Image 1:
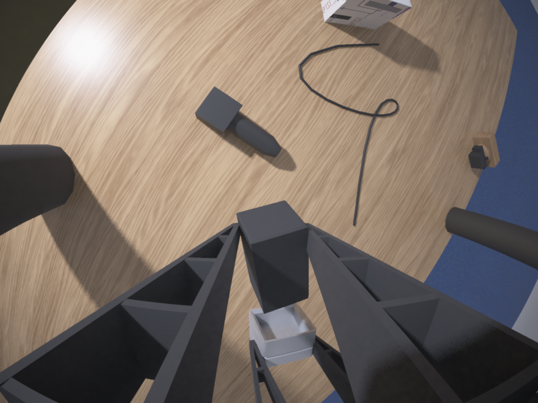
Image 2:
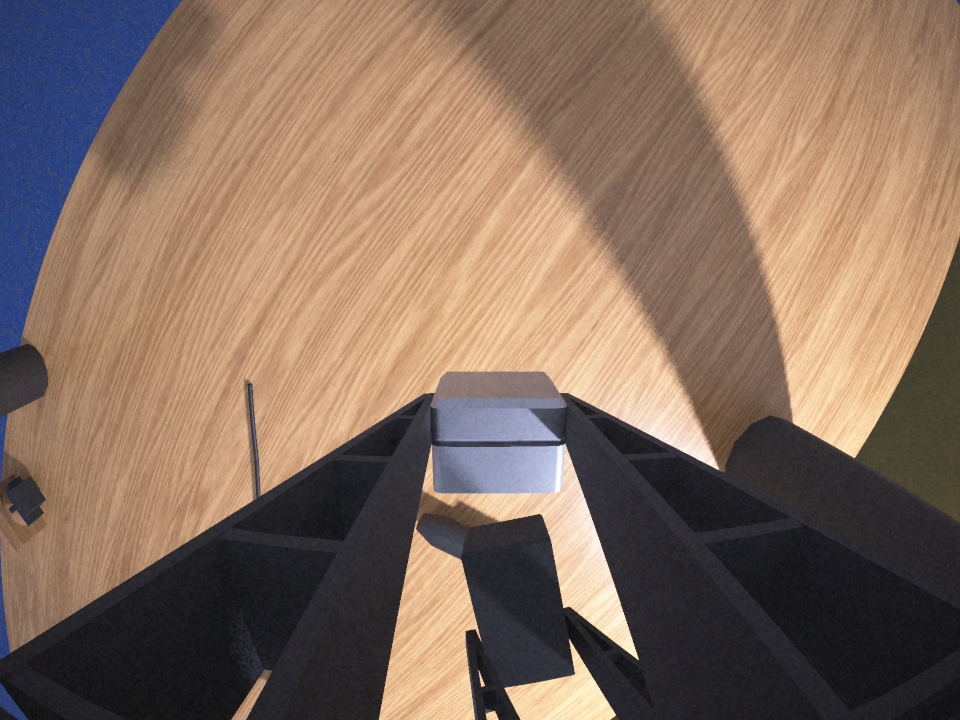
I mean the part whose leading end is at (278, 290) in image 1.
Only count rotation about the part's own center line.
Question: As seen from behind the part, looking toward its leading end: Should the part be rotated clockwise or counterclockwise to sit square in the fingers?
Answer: clockwise
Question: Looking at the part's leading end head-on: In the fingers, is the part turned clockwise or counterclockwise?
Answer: clockwise
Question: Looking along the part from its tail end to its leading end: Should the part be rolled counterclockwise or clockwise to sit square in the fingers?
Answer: clockwise
